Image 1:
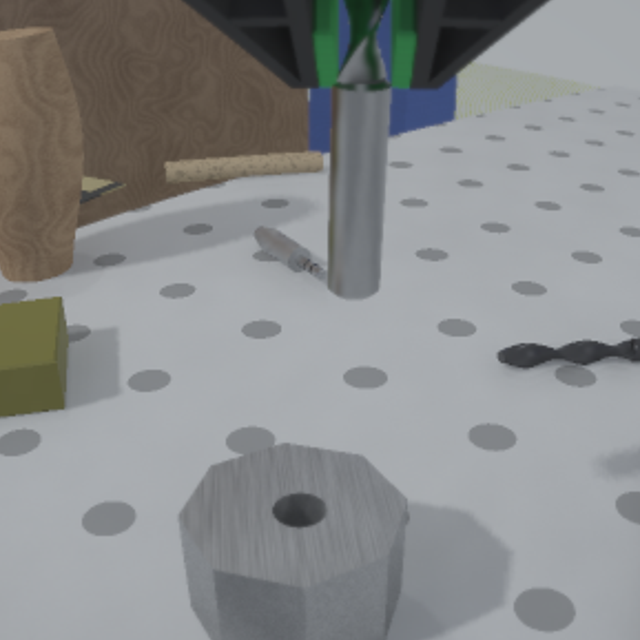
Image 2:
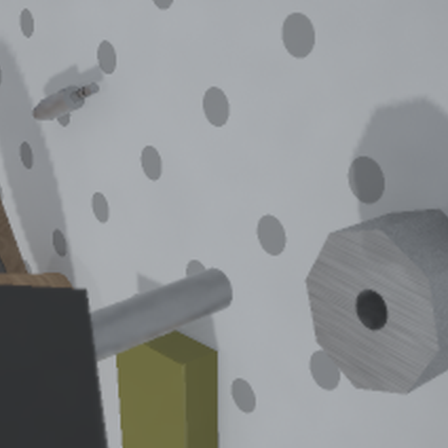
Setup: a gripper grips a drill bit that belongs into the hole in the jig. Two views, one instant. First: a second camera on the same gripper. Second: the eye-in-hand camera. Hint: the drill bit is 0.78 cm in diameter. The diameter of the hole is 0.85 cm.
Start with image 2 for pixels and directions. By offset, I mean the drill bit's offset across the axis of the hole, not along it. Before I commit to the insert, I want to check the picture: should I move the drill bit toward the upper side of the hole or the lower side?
Move it toward the lower side in the picture.
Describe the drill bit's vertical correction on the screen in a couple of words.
Move it down
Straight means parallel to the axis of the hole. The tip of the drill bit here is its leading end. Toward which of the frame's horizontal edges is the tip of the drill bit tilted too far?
Toward the top edge
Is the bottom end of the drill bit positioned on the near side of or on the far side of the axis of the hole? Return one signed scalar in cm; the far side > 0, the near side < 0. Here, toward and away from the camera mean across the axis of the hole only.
0.3
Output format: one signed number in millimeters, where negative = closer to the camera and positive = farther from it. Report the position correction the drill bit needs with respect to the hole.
-3
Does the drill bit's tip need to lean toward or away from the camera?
It needs to lean toward the camera.
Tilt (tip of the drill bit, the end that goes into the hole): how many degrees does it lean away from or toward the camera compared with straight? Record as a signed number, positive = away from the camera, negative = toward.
4°
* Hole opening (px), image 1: (299, 509)
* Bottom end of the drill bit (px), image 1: (353, 289)
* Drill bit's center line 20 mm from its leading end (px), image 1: (358, 162)
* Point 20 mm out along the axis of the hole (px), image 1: (297, 399)
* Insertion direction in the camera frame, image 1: [0.00, 0.84, 0.54]
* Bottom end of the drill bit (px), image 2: (219, 287)
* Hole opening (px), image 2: (371, 309)
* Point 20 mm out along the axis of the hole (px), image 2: (302, 340)
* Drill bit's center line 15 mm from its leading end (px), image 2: (157, 312)
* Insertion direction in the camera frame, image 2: [0.87, -0.24, 0.44]
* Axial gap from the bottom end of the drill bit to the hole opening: 3.1 cm
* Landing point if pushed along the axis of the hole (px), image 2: (336, 247)
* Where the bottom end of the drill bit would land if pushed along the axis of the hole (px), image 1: (350, 464)
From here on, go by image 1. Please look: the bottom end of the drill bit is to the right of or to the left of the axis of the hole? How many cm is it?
0.8 cm right
